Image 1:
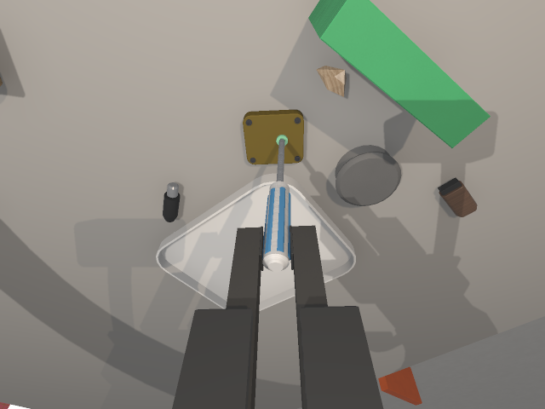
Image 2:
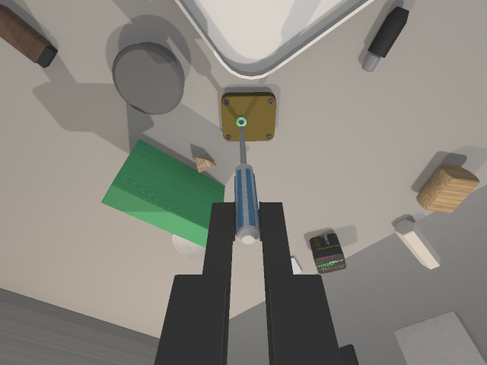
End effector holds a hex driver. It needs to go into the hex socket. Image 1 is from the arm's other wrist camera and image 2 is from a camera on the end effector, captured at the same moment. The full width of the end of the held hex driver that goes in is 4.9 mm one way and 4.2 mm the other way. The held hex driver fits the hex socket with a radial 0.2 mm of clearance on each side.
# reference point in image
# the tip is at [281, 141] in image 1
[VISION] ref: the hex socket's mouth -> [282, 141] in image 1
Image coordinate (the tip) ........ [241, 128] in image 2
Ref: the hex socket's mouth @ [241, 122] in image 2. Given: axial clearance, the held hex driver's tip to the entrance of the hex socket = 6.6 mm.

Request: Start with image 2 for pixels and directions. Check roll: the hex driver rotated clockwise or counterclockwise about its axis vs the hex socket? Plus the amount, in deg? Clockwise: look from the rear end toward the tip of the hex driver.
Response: Hard to tell from this view: probably between 41° clockwise and 6° counterclockwise. A closer look or another angle would help.

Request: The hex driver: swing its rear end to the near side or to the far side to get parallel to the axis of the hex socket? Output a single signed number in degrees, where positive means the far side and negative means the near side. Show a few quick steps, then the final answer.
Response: If it were straight, the hex driver would be seen about 27° from end-on
It's seen about 27° from end-on
Its rear end leans 27 - 27 = 0°
Answer: 0

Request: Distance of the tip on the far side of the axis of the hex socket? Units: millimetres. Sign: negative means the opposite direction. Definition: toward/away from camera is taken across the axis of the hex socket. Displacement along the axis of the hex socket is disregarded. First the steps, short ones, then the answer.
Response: Image 2: tip at [241, 128], hex socket at [241, 122]
Image 1: tip at [281, 141], hex socket at [282, 141]
Let g be the gap along the axis, d the offset away from image 2's camera, and s the offset to the right in image 2
s ≈ 0.2 mm
In image 2 it looks 5.5 mm out along the axis: 0.44 g + 0.9 d = 5.5
In image 1 it looks 0.3 mm out along the axis: 0.45 g - 0.89 d - 0.01 s = 0.3
Solving: g = 6.5 mm, d = 2.9 mm
Answer: 2.9

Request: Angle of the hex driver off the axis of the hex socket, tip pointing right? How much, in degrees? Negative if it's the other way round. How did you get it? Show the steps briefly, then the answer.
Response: Tip at [241, 128]
50 mm back along its center line: [243, 156]
If it were straight, that would be at [241, 156]
The difference has a component of 2.0 px right
At about 1.24 px/mm, that's 2.0 / 1.24 = 1.6 mm
Its rear end leans asin(1.6 / 50) = 2° that way, so its tip points left
Answer: -2

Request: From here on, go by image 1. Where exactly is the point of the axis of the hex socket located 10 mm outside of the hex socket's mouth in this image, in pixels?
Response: [282, 146]

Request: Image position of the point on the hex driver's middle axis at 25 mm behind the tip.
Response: [281, 156]

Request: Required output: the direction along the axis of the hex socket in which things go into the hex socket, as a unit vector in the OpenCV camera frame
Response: [0.02, -0.63, 0.78]

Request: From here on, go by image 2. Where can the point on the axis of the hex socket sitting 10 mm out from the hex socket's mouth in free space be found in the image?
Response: [241, 126]

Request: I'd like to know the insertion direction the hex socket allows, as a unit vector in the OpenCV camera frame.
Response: [0.00, -0.63, 0.78]

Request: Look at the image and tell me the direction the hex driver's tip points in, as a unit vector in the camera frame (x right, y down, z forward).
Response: [-0.03, -0.62, 0.78]

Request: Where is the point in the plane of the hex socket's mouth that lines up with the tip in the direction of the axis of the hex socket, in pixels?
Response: [241, 124]

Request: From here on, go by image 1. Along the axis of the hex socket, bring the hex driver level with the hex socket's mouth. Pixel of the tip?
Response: [281, 138]

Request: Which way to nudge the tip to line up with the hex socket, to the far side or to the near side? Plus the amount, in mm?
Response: 3.0 mm to the far side

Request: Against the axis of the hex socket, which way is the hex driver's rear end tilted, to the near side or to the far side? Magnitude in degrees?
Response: 0°

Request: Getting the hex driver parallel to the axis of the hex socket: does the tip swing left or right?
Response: left

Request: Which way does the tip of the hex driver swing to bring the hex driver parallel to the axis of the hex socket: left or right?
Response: left

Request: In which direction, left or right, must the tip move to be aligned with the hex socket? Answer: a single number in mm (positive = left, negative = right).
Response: -0.1
